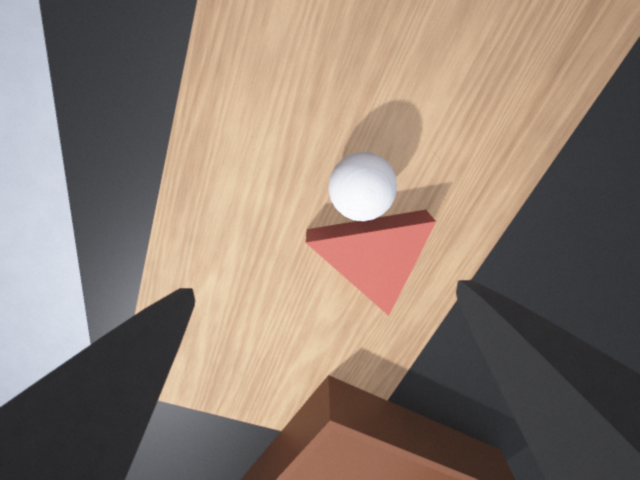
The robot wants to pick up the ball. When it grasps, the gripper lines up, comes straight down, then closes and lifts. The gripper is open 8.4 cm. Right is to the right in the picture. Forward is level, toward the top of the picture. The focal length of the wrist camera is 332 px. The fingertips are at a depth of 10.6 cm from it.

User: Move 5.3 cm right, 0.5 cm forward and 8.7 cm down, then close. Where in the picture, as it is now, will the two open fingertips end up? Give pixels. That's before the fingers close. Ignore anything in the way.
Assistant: [341, 196] and [493, 191]

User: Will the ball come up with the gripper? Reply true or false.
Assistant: false
